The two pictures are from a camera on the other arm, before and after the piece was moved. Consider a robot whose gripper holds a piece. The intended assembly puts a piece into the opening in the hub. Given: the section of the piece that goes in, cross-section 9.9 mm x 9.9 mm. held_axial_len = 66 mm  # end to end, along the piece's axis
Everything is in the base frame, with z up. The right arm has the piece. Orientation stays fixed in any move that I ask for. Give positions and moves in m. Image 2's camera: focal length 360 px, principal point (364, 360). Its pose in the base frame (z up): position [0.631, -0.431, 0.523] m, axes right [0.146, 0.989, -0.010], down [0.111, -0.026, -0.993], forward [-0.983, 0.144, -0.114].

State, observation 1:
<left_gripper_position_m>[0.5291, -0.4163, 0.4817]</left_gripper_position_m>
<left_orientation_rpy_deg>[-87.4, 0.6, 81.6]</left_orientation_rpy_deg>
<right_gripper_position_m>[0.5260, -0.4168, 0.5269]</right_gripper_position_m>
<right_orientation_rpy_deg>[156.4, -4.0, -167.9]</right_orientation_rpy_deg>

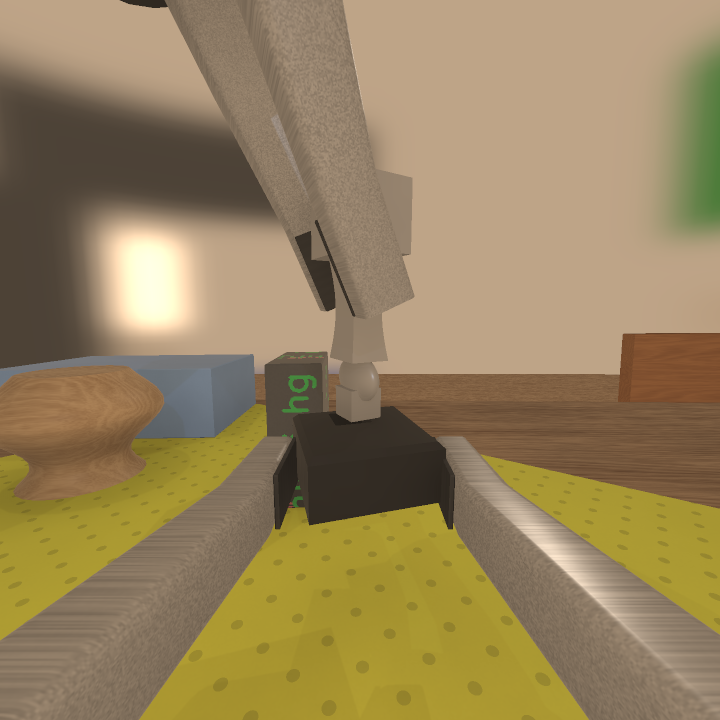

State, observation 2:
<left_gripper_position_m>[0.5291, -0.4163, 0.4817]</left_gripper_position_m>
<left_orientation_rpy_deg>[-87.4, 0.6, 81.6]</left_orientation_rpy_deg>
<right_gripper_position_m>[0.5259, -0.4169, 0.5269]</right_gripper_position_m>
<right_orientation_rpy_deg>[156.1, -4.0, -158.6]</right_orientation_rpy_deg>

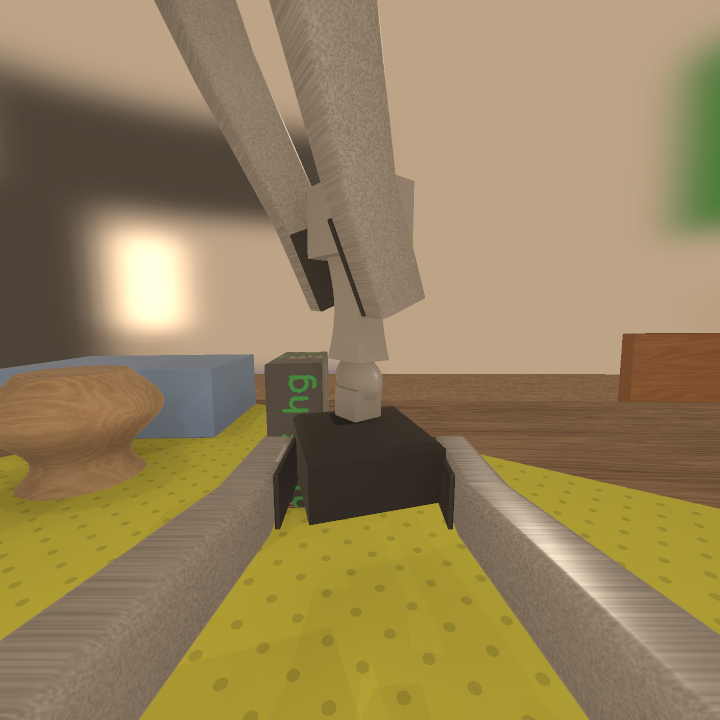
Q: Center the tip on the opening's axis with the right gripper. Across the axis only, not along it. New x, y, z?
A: [0.5263, -0.4195, 0.5269]

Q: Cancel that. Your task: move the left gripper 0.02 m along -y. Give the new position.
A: [0.5291, -0.4363, 0.4817]
